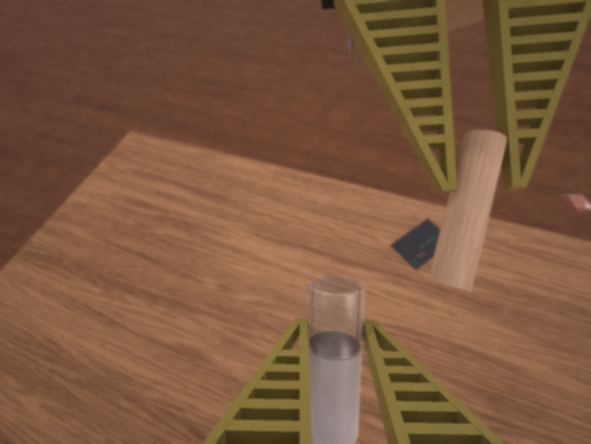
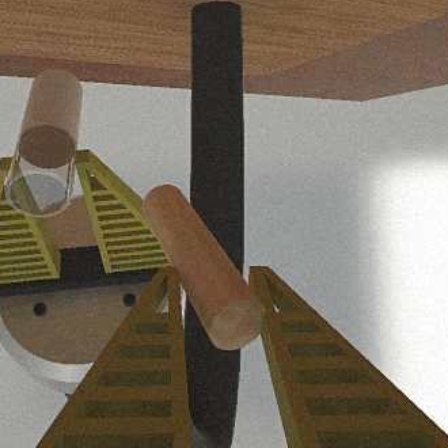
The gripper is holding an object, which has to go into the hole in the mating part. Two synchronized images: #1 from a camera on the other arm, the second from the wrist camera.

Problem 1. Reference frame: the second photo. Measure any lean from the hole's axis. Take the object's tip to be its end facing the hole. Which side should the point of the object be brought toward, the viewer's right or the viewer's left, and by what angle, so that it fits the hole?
The viewer's right, 12°
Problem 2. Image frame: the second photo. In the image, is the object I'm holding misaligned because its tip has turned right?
No
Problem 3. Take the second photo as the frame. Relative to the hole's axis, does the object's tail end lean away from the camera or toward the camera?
Toward
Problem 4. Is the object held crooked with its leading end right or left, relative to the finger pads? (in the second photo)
Left
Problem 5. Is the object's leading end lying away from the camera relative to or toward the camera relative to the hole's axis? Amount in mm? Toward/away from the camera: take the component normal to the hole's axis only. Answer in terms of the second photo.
Away, 0.7 mm
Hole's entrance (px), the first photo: (336, 284)
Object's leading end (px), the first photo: (449, 285)
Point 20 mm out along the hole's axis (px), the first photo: (338, 221)
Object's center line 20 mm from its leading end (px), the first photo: (464, 220)
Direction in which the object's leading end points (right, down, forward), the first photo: [-0.26, 0.96, -0.07]
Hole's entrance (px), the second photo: (38, 195)
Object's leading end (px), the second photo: (163, 204)
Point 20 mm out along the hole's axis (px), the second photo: (27, 255)
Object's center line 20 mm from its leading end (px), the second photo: (189, 246)
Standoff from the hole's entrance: 2.2 mm
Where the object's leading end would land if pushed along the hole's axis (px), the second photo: (162, 198)
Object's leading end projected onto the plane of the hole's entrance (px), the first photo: (448, 292)
